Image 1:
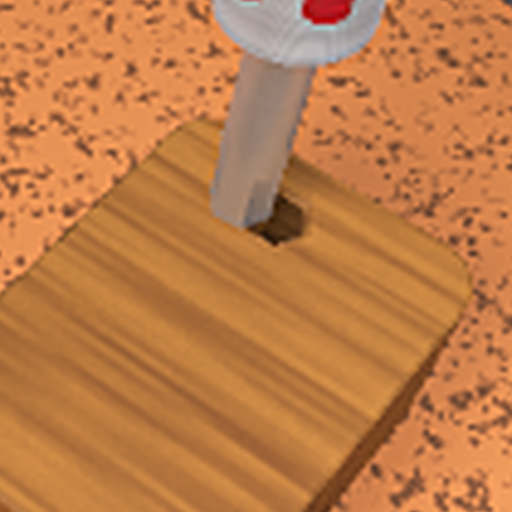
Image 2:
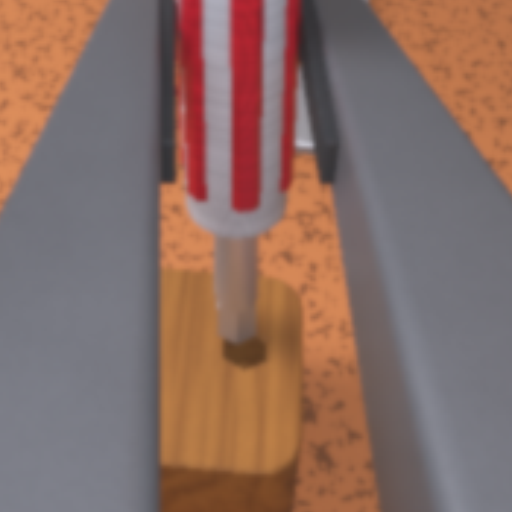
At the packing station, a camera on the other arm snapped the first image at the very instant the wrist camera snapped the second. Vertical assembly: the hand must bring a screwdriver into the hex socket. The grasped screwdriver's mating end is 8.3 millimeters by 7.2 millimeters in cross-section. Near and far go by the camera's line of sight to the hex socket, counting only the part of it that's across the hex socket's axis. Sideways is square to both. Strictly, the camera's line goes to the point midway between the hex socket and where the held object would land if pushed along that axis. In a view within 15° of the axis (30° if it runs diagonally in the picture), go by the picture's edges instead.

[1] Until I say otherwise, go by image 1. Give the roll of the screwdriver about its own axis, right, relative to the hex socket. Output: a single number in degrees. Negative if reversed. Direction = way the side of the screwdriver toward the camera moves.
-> 6

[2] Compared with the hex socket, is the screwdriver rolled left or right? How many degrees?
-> right, 6 deg

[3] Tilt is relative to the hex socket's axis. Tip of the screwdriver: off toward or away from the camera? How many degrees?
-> Away, 2°

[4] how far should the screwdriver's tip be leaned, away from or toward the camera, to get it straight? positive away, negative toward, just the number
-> -2°

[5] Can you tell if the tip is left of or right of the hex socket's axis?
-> left
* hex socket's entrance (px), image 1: (275, 214)
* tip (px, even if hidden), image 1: (239, 205)
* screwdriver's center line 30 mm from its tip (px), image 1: (285, 38)
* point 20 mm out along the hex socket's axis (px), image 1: (312, 104)
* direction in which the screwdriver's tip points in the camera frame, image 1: [0.01, 0.53, 0.85]
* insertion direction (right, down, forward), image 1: [-0.02, 0.56, 0.83]
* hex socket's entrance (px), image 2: (246, 347)
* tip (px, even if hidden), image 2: (236, 327)
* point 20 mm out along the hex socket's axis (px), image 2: (251, 278)
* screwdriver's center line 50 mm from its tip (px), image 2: (236, 135)
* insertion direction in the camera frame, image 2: [0.00, 0.80, 0.60]
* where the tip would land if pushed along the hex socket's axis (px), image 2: (236, 328)
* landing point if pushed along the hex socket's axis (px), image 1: (238, 206)

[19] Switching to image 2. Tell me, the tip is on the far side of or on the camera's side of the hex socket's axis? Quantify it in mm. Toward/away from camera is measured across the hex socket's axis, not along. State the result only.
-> far side, 4.2 mm

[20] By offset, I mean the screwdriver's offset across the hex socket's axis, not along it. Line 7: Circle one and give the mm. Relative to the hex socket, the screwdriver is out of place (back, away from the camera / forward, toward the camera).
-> Back, away from the camera, 4.2 mm

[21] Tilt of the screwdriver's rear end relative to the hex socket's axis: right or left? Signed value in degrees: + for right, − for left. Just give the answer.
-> -2

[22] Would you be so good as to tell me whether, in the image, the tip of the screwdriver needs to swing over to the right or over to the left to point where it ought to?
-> It needs to swing 2° over to the left.
